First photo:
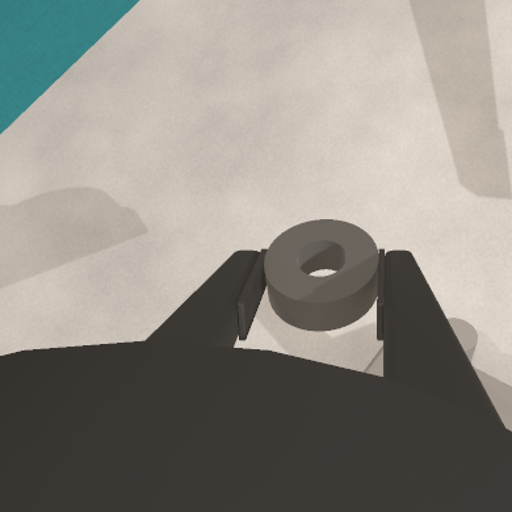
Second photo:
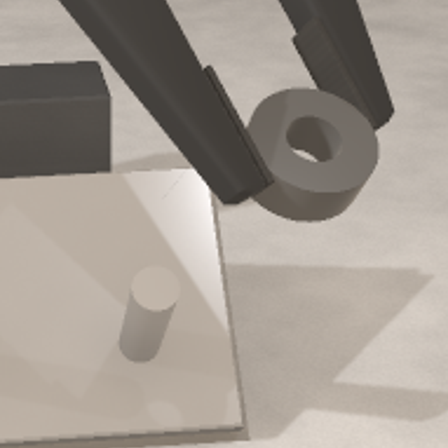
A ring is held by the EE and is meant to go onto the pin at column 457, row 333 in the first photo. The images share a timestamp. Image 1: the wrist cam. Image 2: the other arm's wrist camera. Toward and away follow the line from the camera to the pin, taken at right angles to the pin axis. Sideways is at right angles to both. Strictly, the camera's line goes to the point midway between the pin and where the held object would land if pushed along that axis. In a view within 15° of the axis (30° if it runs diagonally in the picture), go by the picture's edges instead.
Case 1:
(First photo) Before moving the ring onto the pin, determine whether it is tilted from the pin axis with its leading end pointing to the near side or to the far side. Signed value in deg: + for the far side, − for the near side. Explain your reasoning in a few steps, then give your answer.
Leading end at (324, 287)
10 mm back along its center line: (321, 251)
If it were straight, that would be at (328, 249)
The difference has a component of 2.9 px to the near side
At about 3.52 px/mm, that's 2.9 / 3.52 = 0.8 mm
Its back end leans asin(0.8 / 10) = 5° that way, so its leading end points to the far side
Final answer: 5

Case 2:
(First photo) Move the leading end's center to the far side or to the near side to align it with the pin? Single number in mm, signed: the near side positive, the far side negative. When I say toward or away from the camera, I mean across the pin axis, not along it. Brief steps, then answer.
The first photo: leading end at (324, 287), pin at (457, 333)
The second photo: leading end at (296, 171), pin at (155, 288)
Let g be the gap along the axis, d the offset away from the first photo's camera, and s the offset to the right in the first photo
s ≈ -29.5 mm
In the first photo it looks 0.4 mm out along the axis: 0.69 g + 0.71 d + 0.11 s = 0.4
In the second photo it looks 26.6 mm out along the axis: 0.43 g - 0.68 d - 0.6 s = 26.6
Solving: g = 11.4 mm, d = -5.9 mm
Final answer: -5.9

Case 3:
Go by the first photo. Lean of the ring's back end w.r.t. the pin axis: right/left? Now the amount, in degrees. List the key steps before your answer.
Leading end at (324, 287)
10 mm back along its center line: (321, 251)
If it were straight, that would be at (328, 249)
The difference has a component of 6.4 px left
At about 5.08 px/mm, that's 6.4 / 5.08 = 1.3 mm
Its back end leans asin(1.3 / 10) = 7° that way, so its leading end points right
Final answer: left, 7°

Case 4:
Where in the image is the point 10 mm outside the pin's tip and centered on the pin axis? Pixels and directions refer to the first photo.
(466, 300)

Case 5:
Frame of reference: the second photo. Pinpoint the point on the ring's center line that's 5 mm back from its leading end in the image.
(307, 152)

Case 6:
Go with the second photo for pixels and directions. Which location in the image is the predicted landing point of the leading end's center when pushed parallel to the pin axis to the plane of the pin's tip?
(279, 203)

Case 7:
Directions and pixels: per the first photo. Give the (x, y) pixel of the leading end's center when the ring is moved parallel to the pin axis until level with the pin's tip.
(319, 326)
